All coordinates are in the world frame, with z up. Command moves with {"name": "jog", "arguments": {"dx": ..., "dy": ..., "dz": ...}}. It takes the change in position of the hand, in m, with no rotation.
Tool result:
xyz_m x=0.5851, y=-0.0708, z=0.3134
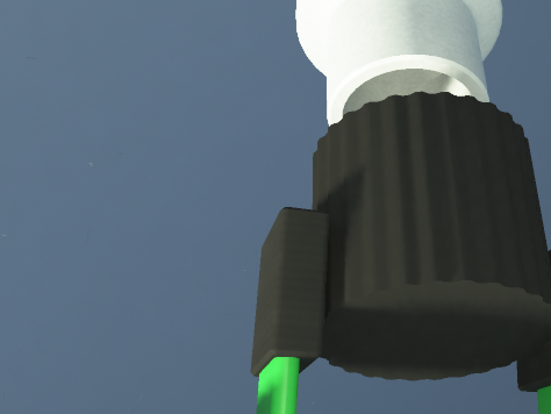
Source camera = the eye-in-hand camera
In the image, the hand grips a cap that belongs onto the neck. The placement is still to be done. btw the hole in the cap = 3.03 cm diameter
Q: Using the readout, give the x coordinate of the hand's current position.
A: 0.5851 m
